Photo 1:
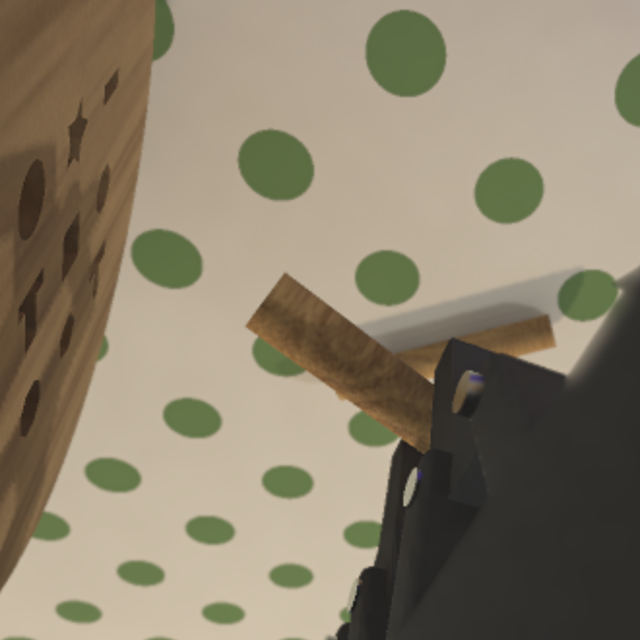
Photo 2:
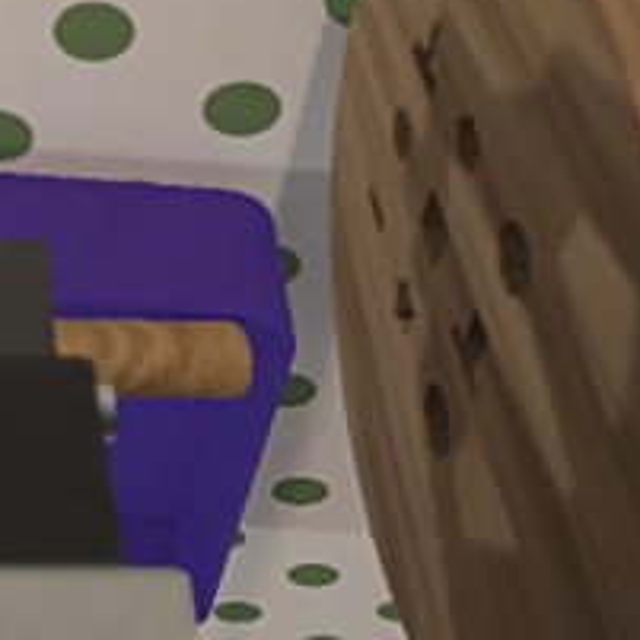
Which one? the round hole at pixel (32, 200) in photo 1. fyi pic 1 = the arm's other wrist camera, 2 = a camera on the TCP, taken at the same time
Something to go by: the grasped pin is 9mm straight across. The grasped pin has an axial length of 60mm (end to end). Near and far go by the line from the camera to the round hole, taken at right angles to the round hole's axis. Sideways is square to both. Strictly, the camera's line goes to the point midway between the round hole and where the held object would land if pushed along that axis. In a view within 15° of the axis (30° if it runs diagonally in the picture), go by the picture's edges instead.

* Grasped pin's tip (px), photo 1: [265, 299]
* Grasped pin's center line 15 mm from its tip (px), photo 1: [357, 367]
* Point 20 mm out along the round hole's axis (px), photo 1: [216, 254]
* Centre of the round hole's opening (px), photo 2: [436, 420]
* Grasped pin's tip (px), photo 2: [232, 359]
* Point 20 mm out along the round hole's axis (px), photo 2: [280, 407]
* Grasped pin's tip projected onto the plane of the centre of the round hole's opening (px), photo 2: [443, 376]
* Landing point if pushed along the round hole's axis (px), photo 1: [38, 235]
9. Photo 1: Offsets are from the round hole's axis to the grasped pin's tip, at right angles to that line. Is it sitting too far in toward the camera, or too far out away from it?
Too far out away from it
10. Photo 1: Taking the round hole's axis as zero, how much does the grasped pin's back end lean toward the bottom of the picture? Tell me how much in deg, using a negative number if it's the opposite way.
22
